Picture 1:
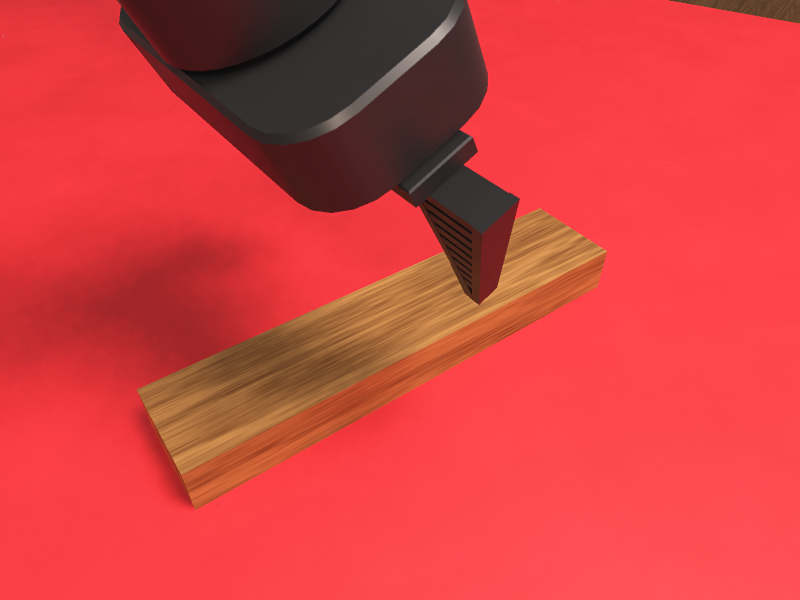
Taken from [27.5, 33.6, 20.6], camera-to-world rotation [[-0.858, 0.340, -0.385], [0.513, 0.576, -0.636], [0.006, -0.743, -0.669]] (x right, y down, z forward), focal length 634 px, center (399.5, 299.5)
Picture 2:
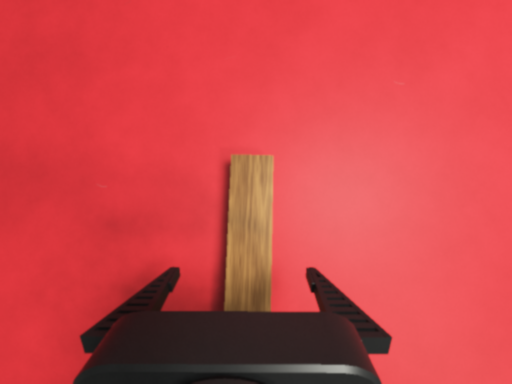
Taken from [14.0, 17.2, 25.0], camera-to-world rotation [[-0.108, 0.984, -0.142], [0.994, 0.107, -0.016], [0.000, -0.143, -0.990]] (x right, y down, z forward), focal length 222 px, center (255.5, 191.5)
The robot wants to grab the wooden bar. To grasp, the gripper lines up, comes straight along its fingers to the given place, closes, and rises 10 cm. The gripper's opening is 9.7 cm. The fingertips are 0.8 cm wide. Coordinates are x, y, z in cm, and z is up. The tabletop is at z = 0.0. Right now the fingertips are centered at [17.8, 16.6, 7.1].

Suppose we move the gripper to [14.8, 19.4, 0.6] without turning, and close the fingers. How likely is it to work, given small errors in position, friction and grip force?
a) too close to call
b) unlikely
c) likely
a

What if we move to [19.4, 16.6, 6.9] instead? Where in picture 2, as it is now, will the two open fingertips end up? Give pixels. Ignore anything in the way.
[177, 292] and [303, 293]

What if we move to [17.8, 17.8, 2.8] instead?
[208, 263] and [308, 263]

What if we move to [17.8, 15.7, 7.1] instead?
[169, 270] and [294, 270]

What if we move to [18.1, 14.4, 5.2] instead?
[162, 267] and [275, 268]

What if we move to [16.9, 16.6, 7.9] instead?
[178, 262] and [308, 262]

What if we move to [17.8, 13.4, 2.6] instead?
[163, 258] and [263, 258]

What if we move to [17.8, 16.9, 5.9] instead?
[189, 268] and [306, 269]

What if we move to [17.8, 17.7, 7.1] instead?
[194, 272] and [319, 273]
